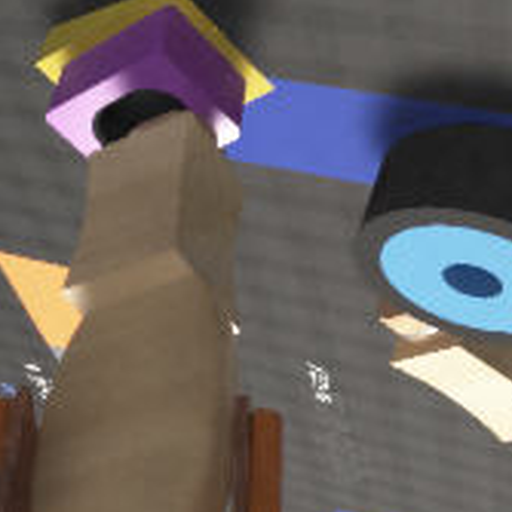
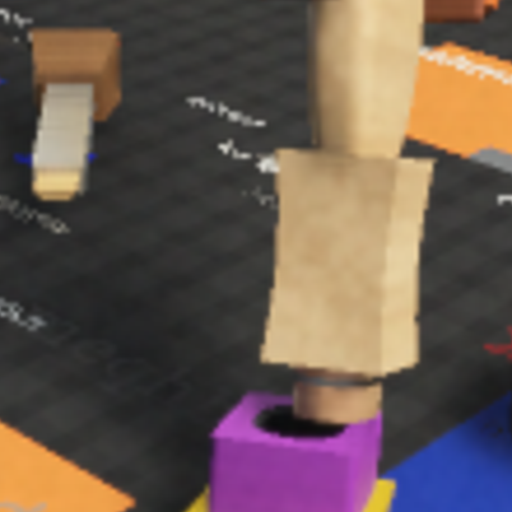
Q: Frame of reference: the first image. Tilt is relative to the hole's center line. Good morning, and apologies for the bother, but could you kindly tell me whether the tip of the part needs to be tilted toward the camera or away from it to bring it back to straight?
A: Toward
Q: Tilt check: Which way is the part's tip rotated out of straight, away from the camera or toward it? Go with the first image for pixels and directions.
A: The tip is rotated 6° away from the camera.
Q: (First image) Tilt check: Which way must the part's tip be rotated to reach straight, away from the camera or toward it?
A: The tip must be rotated 6° toward the camera.
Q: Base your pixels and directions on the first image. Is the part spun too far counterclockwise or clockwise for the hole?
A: Clockwise
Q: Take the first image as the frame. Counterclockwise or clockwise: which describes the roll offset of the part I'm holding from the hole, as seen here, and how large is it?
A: Clockwise, 9°.
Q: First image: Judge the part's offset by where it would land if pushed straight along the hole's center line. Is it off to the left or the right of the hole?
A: right
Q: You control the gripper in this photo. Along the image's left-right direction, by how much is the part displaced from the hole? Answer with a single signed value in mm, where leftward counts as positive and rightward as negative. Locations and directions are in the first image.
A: -4.8 mm
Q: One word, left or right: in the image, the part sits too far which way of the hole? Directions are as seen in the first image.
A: right
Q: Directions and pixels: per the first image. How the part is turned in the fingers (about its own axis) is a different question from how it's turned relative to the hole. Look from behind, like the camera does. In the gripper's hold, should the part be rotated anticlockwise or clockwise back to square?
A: It should be rotated clockwise by 29 degrees.
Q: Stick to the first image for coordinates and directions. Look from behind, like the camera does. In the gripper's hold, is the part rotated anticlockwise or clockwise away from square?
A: It's rotated anticlockwise by 29 degrees.
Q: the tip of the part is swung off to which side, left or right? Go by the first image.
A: left
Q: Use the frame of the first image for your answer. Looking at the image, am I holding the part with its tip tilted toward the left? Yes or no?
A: Yes
